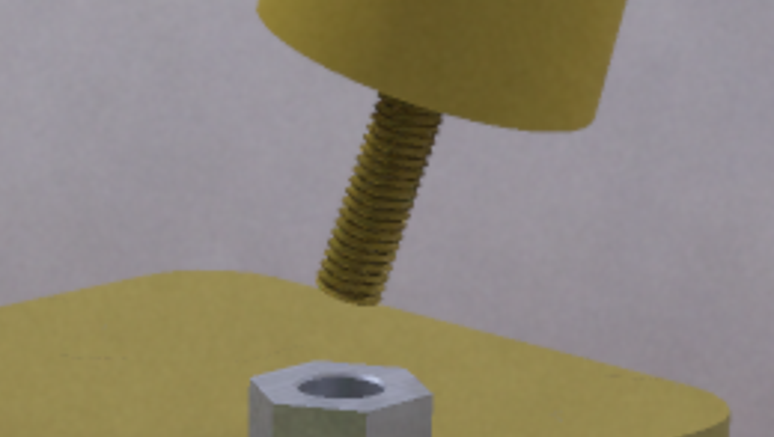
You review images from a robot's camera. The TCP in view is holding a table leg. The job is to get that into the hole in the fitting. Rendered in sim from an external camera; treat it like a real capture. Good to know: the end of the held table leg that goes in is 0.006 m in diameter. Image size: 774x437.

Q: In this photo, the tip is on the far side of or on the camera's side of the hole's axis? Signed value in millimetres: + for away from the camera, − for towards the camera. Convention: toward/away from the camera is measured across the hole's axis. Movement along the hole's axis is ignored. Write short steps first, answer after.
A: Tip at (347, 291), hole at (340, 385)
Gap along the axis ≈ 7.3 mm
Pushed straight in, it lands at (345, 376)
Its miss has a component of 9.2 px away from the camera
Scale that way ≈ 3.29 px/mm
Offset = 9.2 / 3.29 = 2.8 mm
Answer: 2.8

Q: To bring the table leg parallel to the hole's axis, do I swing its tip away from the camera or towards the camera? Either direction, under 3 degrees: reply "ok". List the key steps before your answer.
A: If it were straight, the table leg would be seen about 76° from end-on
It's seen about 71° from end-on
Its upper end leans 76 - 71 = 5° towards the camera, so its tip points away from the camera
Answer: towards

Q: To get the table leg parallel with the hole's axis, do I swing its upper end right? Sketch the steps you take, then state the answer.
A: Tip at (347, 291)
20 mm back along its center line: (421, 73)
If it were straight, that would be at (353, 57)
The difference has a component of 68.4 px right
At about 12.09 px/mm, that's 68.4 / 12.09 = 5.7 mm
Its upper end leans asin(5.7 / 20) = 17° that way, so its tip points left
Answer: no

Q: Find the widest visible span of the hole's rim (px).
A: 86

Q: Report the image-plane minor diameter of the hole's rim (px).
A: 24

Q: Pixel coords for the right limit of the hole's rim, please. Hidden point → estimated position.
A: (383, 386)

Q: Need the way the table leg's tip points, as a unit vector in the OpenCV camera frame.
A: [-0.32, 0.93, 0.21]

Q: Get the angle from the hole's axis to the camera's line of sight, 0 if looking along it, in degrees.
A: 74
